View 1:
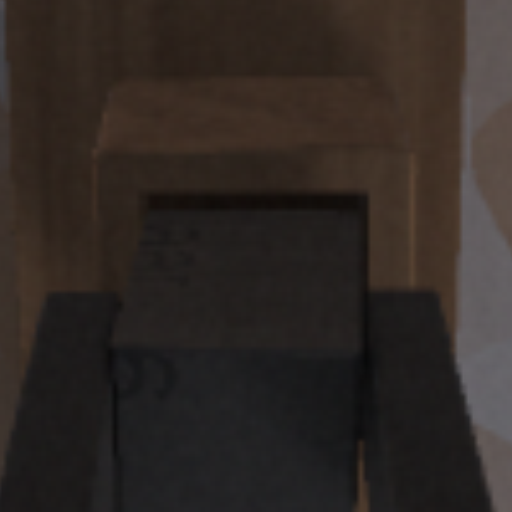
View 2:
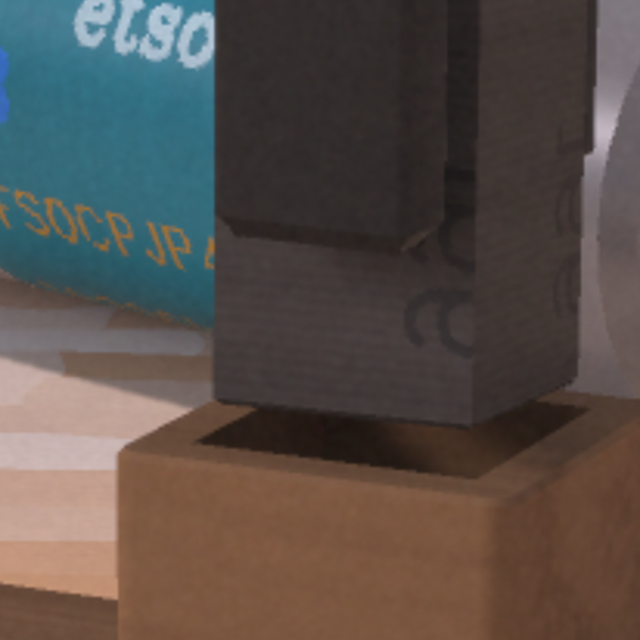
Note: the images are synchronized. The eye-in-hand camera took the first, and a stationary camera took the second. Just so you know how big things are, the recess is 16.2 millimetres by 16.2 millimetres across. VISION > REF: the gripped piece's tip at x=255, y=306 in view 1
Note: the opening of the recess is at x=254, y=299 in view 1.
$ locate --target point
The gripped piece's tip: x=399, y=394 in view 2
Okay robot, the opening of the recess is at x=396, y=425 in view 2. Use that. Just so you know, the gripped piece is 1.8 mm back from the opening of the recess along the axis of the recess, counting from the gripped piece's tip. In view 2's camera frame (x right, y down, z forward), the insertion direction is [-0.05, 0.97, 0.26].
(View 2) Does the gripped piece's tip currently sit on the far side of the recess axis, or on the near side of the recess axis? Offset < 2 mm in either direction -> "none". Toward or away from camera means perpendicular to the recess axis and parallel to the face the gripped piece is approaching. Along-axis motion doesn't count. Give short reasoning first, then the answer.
View 2: tip at x=399, y=394, recess at x=396, y=425
View 1: tip at x=255, y=306, recess at x=254, y=299
Let g be the gap along the axis, d the offset away from view 2's camera, and s the offset to the right in view 2
s ≈ 0.1 mm
In view 2 it looks 1.7 mm out along the axis: 0.96 g + 0.26 d = 1.7
In view 1 it looks 0.0 mm across the axis (right is positive): -0.92 d - 0.39 s = 0.0
Solving: g = 1.8 mm, d = 0.0 mm
Answer: none

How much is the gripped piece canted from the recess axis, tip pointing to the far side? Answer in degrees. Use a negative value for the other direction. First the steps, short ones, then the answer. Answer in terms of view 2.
Tip at x=399, y=394
10 mm back along its center line: x=402, y=211
If it were straight, that would be at x=401, y=213
The difference has a component of 2.5 px to the far side
At about 4.06 px/mm, that's 2.5 / 4.06 = 0.6 mm
Its back end leans asin(0.6 / 10) = 3° that way, so its tip points to the near side
Answer: -3

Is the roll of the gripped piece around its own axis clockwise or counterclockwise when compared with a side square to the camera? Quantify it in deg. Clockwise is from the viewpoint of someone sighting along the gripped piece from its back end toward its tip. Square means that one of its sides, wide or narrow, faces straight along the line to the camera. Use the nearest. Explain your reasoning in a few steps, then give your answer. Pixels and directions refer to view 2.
Across its tip, its midline runs from x=274, y=381 to x=526, y=407
Square to the camera, that would run from x=260, y=391 to x=536, y=396
So it's rolled about 24° clockwise
Answer: Clockwise, 24°

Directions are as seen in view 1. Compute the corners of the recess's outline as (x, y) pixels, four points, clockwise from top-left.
x=138, y=192, x=369, y=190, x=365, y=402, x=144, y=403

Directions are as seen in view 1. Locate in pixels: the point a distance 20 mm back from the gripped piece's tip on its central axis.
x=239, y=428

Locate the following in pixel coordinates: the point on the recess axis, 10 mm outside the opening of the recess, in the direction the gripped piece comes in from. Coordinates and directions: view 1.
x=255, y=352

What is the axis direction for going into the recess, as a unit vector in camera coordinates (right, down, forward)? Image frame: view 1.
[0.02, -0.38, 0.92]

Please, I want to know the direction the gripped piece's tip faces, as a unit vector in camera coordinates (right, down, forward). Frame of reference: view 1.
[0.07, -0.40, 0.91]

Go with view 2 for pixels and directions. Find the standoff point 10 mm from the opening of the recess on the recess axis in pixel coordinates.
x=398, y=245

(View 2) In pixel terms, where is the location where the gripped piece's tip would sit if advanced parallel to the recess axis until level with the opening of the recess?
x=398, y=425

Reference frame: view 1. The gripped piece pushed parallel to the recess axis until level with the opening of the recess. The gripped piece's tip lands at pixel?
x=254, y=297

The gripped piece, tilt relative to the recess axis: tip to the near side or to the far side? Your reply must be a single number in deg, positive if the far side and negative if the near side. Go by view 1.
-1

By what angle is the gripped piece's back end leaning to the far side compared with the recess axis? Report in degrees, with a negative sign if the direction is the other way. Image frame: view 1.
1
